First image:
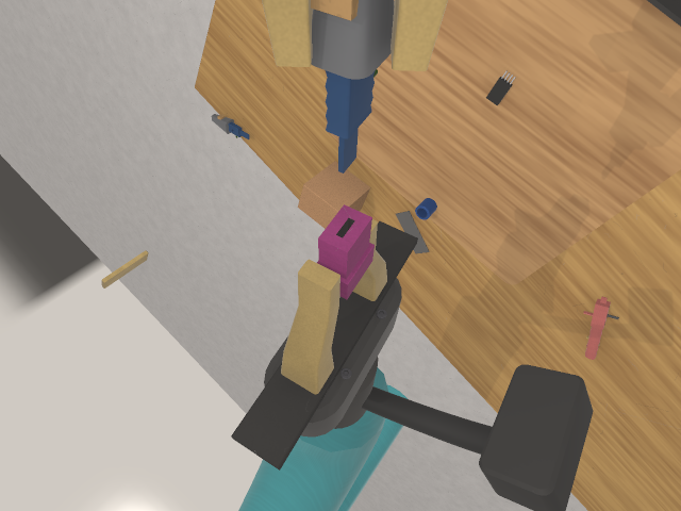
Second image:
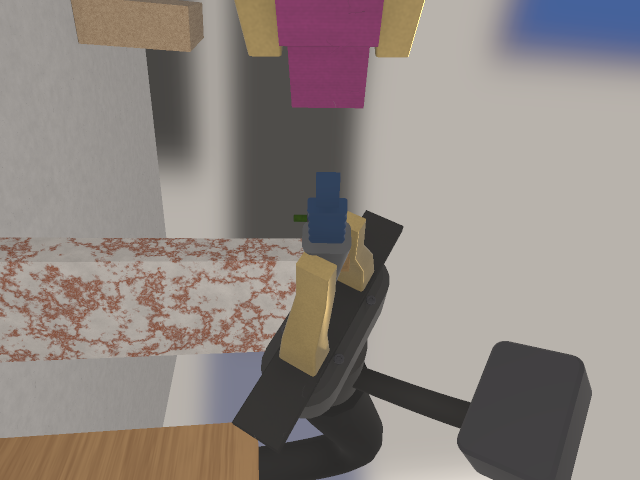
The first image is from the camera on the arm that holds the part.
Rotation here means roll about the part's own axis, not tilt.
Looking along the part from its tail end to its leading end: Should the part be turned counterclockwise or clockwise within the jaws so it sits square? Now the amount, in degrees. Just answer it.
Counterclockwise, 28 deg
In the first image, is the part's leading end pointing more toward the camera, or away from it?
Away
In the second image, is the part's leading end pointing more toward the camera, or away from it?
Toward
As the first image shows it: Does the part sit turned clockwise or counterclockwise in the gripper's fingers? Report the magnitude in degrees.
Clockwise, 28 deg
